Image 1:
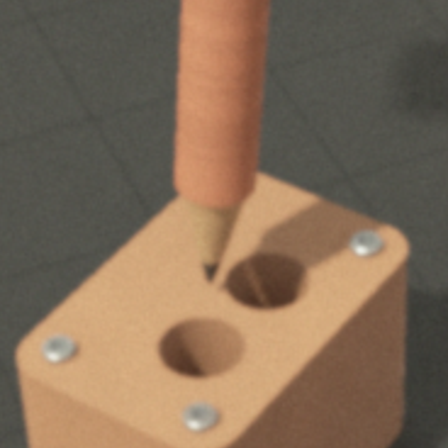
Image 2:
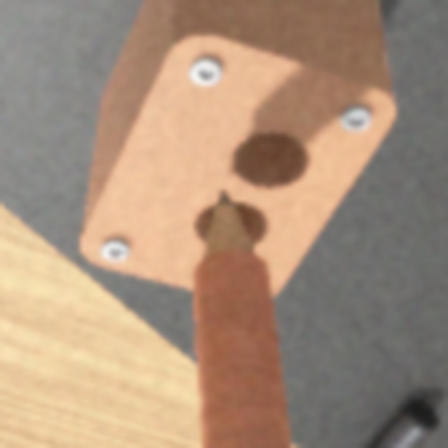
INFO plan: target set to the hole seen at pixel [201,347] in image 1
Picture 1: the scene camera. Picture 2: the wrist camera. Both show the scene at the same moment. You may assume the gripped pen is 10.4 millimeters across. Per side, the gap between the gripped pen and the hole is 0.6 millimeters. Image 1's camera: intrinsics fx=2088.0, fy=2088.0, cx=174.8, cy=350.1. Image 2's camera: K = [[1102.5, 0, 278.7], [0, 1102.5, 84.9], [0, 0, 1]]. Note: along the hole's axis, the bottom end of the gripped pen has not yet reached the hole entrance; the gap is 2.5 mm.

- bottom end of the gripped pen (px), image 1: (210, 280)
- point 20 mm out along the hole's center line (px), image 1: (194, 231)
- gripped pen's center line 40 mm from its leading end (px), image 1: (224, 26)
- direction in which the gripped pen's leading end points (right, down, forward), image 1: [-0.03, 0.74, 0.67]
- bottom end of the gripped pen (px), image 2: (223, 192)
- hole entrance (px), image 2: (231, 226)
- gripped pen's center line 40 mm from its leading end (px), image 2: (244, 423)
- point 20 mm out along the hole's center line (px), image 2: (230, 332)
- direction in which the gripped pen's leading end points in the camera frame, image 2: [-0.10, -0.61, 0.79]
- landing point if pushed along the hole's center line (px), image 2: (223, 180)
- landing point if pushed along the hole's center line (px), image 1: (210, 294)
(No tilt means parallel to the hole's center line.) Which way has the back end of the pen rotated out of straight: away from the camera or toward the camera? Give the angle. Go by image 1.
Away from the camera, 1.7°
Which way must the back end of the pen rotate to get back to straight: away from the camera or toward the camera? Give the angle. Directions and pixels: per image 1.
Toward the camera, 1.7°
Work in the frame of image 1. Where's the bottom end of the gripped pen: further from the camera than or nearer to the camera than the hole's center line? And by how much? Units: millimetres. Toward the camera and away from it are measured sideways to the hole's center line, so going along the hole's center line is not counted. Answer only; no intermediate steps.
further, 10.1 mm
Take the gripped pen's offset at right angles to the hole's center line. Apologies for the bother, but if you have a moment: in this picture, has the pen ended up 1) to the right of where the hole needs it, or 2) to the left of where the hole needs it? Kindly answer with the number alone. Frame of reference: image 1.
1
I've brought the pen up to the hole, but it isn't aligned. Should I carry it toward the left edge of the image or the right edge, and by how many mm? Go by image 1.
The left edge, 1.6 mm
